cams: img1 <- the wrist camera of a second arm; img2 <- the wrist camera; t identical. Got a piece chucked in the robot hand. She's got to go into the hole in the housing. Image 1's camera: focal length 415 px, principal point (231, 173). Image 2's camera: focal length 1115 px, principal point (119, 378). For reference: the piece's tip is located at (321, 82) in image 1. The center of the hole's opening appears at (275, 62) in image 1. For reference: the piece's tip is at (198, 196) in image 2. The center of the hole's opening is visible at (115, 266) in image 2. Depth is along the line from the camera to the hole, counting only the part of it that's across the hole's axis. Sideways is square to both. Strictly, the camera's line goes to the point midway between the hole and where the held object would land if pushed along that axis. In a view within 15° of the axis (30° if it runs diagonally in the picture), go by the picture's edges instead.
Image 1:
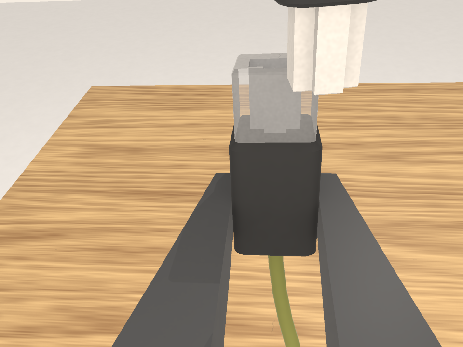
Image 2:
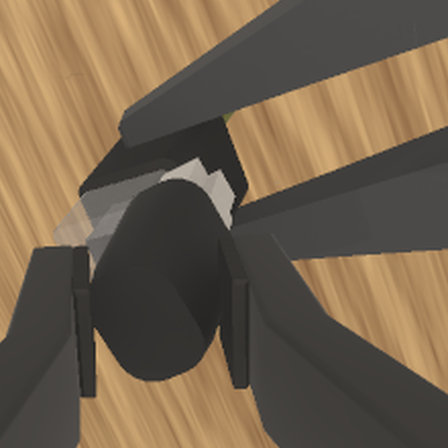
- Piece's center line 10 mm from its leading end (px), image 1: (324, 27)
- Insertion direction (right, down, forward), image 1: [0.05, 0.88, 0.48]
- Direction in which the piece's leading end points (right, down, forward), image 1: [0.07, 0.82, 0.57]
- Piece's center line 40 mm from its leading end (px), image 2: (150, 314)
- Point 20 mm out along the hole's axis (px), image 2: (76, 324)
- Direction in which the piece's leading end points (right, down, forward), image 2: [0.22, -0.53, 0.82]
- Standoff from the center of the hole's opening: 0.7 mm
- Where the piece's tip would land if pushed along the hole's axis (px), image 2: (199, 194)
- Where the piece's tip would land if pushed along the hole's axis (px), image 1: (321, 86)
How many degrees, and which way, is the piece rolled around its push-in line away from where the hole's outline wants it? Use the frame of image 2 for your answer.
8° counterclockwise.
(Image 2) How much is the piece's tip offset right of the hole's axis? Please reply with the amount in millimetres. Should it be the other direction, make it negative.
5.1
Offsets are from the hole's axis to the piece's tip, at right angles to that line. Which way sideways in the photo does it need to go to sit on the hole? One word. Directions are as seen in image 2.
left
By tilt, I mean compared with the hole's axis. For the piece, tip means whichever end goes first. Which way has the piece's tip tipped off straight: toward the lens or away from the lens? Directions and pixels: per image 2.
Away from the lens, by 4°.
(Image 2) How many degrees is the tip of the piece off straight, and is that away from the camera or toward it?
4°, away from the camera
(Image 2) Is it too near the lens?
Yes
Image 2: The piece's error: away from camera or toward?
Toward the camera.
